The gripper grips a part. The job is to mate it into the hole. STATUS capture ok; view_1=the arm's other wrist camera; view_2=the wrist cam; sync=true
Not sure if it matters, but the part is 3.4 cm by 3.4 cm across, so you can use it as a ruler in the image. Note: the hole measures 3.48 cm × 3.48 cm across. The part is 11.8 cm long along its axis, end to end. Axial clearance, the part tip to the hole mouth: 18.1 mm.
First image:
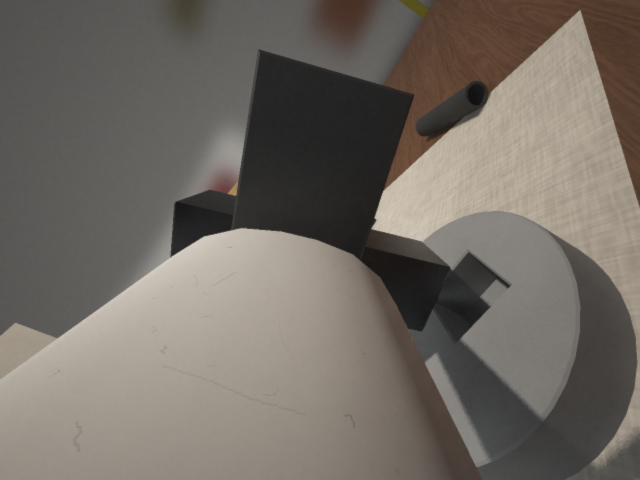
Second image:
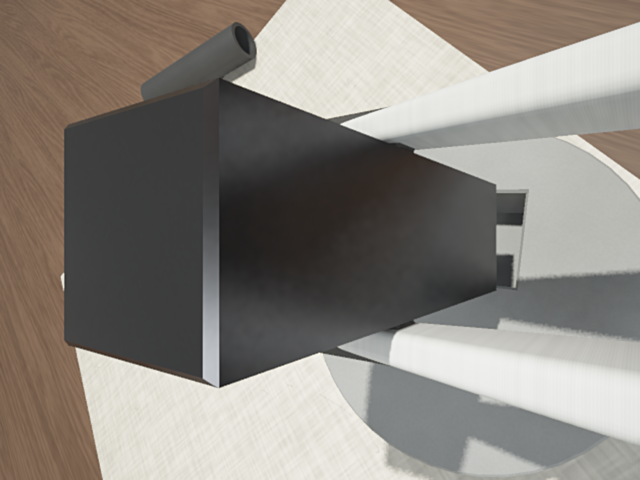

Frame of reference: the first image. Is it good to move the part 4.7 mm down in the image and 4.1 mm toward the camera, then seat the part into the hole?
Not yet. That move goes the wrong way. Swing the part's rear end 14° up in the image and 4° toward the camera, pivoting on its leading end. Turn it 3° clockwise, as seen from its rear end. Shift the part 4.7 mm up in the image and 4.1 mm toward the camera. Then slide it straight in.

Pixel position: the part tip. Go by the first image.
[423, 283]

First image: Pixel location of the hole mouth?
[461, 292]

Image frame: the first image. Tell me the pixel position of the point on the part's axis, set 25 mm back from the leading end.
[376, 272]

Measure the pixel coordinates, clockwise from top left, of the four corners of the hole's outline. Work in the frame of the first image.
[467, 251], [508, 284], [455, 341], [427, 298]

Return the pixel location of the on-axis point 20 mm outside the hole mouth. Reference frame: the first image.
[429, 275]

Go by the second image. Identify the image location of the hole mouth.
[470, 236]

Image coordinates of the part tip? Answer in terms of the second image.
[445, 237]

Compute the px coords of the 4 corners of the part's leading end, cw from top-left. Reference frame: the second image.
[403, 194], [493, 188], [493, 286], [403, 281]

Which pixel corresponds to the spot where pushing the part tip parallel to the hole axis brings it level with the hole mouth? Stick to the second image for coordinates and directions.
[461, 250]

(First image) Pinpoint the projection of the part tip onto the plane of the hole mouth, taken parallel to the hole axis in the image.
[452, 298]

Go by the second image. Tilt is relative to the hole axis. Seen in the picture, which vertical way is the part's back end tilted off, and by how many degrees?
Down, 14°

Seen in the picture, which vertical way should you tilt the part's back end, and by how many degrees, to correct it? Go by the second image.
Up, 14°
